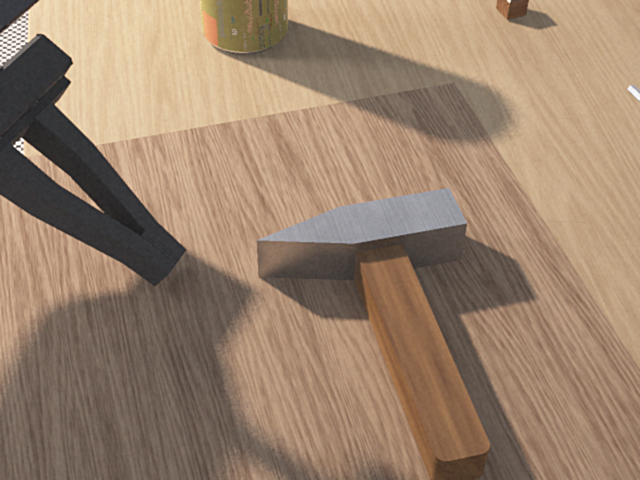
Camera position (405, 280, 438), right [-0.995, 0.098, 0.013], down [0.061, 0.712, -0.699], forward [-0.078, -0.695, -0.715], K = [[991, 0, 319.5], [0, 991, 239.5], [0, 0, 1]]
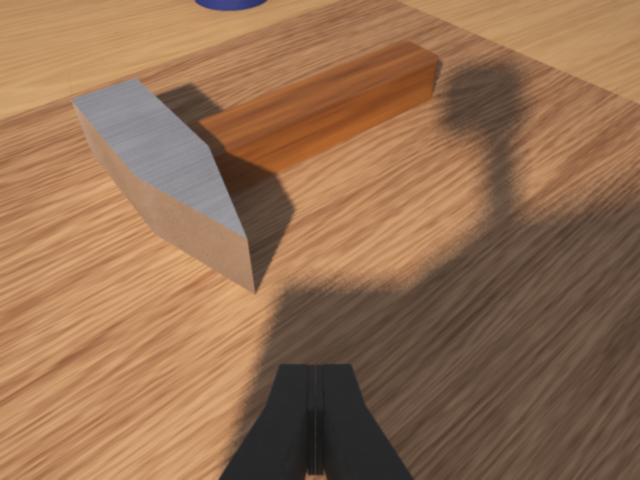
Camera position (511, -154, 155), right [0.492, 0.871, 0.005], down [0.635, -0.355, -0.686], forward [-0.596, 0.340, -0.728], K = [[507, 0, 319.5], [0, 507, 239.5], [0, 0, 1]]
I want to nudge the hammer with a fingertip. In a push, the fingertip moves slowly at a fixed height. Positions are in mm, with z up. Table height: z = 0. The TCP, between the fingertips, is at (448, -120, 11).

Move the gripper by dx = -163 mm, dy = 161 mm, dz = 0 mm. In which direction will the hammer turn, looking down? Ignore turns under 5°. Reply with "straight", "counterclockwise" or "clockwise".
counterclockwise

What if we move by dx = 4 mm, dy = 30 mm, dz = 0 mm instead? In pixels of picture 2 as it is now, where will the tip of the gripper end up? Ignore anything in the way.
(402, 360)

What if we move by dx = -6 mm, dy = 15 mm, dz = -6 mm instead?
(345, 365)

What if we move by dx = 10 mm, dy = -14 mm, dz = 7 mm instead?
(287, 433)

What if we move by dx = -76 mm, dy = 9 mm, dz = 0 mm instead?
(242, 227)
